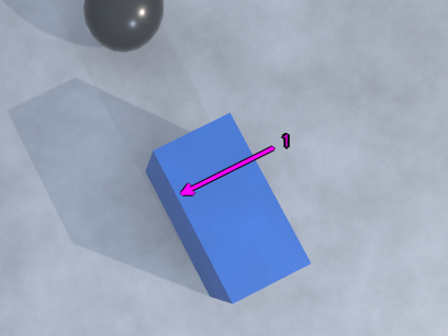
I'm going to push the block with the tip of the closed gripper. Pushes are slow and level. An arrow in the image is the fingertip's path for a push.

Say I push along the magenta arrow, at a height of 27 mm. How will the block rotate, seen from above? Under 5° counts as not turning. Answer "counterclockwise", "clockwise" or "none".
counterclockwise

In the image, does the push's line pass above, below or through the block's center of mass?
Above it

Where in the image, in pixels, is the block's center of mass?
[219, 212]

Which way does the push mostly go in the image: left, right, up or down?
left
